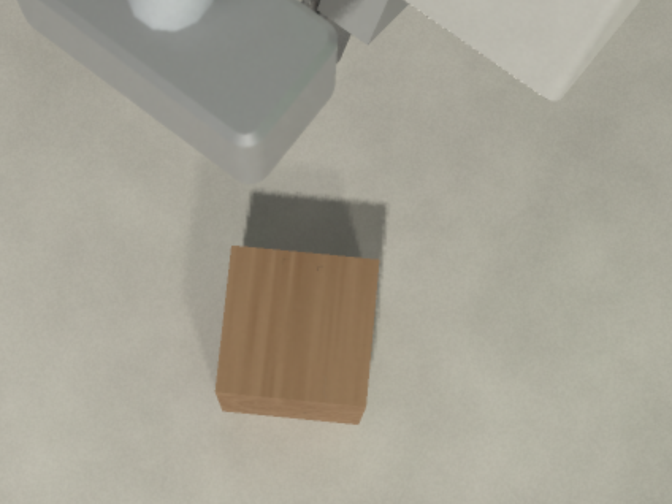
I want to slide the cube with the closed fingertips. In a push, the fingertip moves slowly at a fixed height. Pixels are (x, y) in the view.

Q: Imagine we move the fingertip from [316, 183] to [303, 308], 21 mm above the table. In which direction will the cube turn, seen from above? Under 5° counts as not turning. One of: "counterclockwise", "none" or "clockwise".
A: none
